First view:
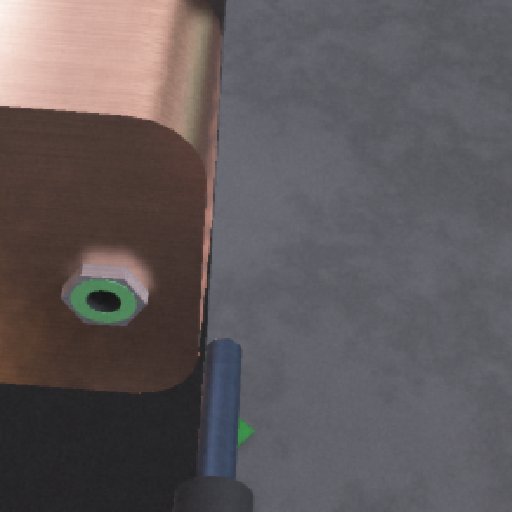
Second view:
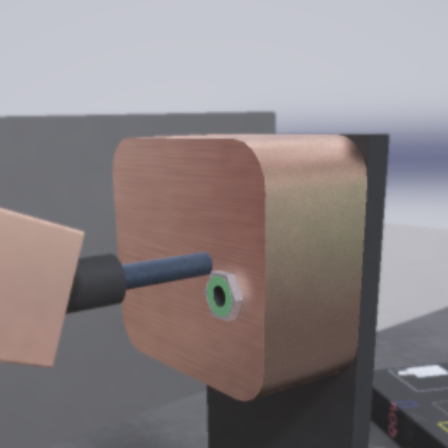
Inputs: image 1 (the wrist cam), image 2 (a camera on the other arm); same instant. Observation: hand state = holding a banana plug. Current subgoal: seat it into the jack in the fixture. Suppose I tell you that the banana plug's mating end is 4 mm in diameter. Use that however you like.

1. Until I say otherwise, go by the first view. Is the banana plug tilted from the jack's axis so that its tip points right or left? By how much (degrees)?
Left, 1 degree
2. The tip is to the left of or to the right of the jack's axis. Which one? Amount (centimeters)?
Right, 1.5 cm
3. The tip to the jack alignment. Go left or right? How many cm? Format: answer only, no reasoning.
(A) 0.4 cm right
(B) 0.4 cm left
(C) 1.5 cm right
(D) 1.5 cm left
D
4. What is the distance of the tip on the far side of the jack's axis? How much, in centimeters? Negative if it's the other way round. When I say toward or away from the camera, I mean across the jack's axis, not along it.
-1.2
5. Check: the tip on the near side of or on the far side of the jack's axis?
Near side
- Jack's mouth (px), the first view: (103, 301)
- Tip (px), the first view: (223, 345)
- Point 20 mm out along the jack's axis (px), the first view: (77, 443)
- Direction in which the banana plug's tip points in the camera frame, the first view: [0.03, -0.65, 0.75]
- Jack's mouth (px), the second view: (219, 296)
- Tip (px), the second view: (208, 263)
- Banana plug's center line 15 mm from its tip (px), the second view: (130, 276)
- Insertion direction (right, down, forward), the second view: [0.82, -0.22, 0.53]
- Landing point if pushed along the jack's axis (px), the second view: (269, 253)
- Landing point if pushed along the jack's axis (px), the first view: (231, 253)
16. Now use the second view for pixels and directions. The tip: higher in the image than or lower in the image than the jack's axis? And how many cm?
Higher, 0.6 cm
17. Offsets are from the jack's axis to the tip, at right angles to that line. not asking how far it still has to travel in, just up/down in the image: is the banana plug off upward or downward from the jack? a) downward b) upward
b
